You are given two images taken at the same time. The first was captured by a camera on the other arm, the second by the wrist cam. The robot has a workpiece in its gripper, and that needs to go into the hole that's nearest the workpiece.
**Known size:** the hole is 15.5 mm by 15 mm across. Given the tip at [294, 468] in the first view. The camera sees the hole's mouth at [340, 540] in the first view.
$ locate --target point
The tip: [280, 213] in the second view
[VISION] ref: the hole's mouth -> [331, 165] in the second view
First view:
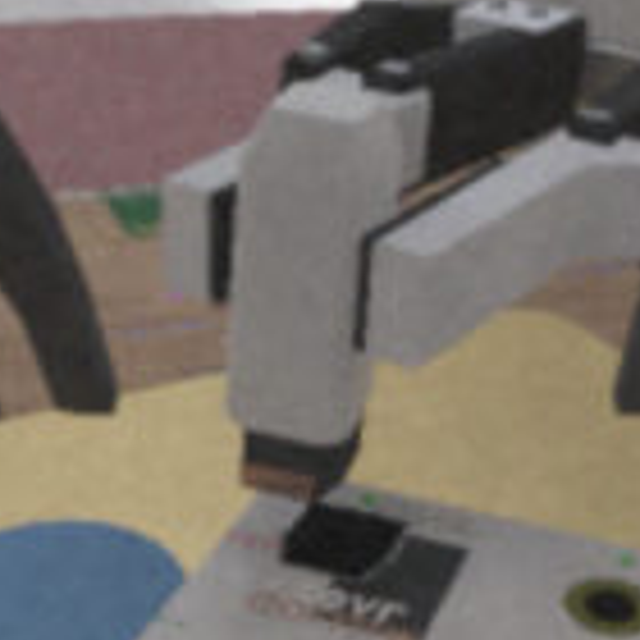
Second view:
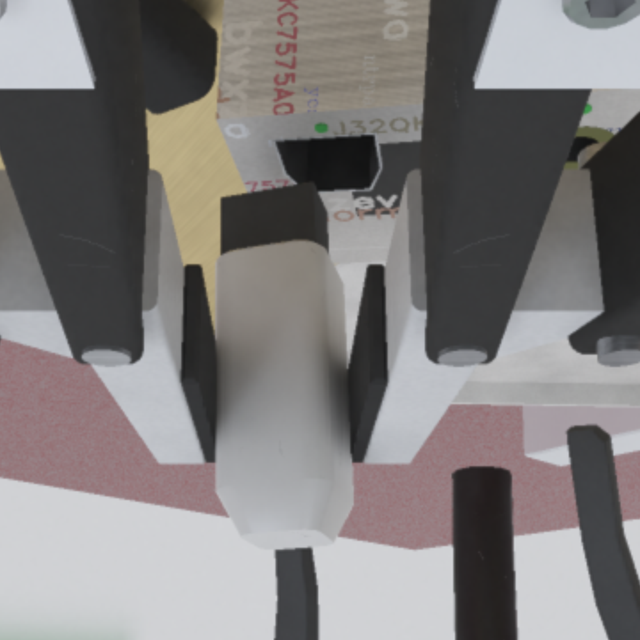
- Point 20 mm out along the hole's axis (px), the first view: [344, 411]
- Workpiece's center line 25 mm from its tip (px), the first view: [309, 301]
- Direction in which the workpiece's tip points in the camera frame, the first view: [-0.10, 0.88, 0.47]
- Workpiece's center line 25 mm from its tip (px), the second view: [283, 364]
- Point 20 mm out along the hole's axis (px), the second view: [327, 282]
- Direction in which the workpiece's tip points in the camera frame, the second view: [-0.02, -0.95, 0.30]
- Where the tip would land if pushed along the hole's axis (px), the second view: [282, 163]
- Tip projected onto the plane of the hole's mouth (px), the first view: [293, 522]
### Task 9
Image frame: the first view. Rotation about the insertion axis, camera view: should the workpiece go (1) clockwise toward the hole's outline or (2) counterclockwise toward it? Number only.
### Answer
1
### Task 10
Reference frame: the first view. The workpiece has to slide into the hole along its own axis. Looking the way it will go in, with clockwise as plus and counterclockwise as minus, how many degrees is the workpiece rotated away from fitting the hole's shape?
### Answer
-5°
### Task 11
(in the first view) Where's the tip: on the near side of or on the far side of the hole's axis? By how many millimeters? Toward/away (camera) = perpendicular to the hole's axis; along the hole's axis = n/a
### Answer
Far side, 4.2 mm
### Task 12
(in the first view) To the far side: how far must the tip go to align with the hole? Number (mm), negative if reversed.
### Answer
-4.2
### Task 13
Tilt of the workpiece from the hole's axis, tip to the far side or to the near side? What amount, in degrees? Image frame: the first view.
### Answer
Far side, 1 degree
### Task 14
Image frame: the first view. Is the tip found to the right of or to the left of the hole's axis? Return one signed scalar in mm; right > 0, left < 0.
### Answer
-6.4
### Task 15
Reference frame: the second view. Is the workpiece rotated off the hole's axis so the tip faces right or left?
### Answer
Left
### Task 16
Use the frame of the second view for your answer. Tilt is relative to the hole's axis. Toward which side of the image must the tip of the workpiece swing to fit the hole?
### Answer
Right
